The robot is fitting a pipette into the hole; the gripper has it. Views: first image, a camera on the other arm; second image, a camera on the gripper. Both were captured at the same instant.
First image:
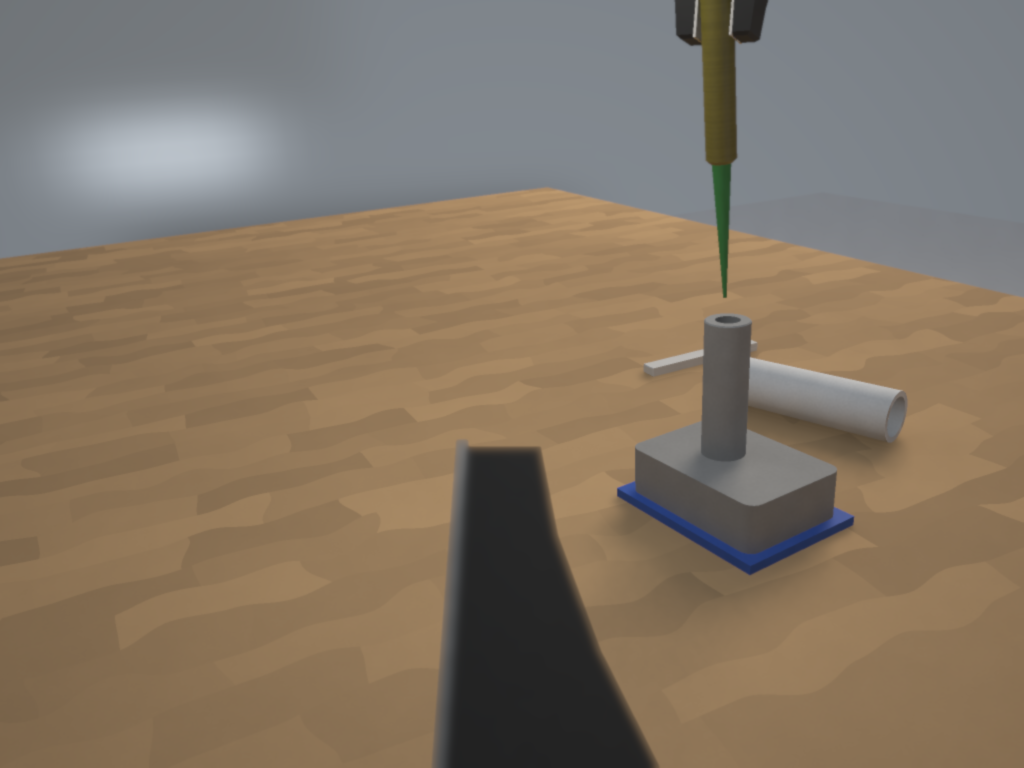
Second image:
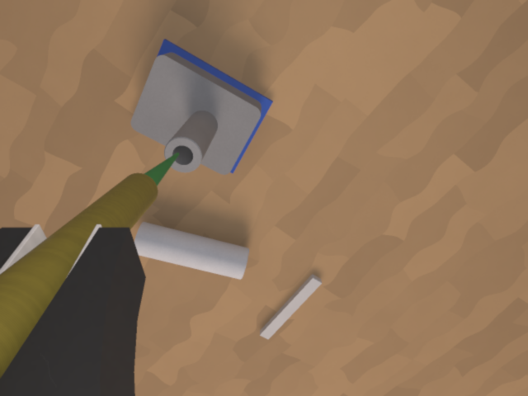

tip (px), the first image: x=724, y=297
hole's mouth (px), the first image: x=727, y=319
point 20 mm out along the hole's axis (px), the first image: x=730, y=257
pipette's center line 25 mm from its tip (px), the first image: x=722, y=219
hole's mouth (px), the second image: x=182, y=155
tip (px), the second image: x=177, y=154
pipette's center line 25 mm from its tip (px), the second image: x=159, y=171
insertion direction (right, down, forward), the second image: [0.00, -0.44, 0.90]
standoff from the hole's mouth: 8.2 mm
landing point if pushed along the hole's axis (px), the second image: x=182, y=147
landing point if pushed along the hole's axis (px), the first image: x=724, y=322
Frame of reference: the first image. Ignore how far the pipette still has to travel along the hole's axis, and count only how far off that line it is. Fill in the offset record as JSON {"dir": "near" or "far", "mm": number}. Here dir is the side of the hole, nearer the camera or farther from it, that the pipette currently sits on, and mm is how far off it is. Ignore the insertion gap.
{"dir": "near", "mm": 3.2}
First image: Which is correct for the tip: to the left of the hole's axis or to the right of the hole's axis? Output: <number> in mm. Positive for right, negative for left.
-1.1
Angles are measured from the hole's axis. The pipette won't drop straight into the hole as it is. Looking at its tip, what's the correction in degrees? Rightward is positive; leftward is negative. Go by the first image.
-3°
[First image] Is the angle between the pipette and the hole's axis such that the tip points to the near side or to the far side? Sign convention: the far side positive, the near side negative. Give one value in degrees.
6
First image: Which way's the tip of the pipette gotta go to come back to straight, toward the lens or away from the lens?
Toward
